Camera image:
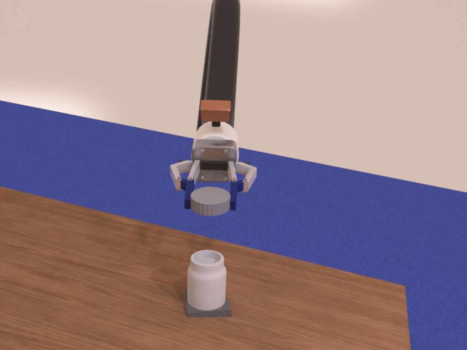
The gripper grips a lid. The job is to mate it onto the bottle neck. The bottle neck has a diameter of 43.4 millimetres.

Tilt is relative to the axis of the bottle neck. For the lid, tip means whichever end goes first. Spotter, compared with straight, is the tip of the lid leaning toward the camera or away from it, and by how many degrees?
Away from the camera, 6°
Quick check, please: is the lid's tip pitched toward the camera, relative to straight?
No
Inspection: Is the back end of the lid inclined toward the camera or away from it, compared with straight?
The back end is inclined 6° toward the camera.
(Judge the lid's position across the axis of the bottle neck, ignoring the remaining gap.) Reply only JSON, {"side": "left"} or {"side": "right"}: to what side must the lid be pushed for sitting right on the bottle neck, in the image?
{"side": "left"}
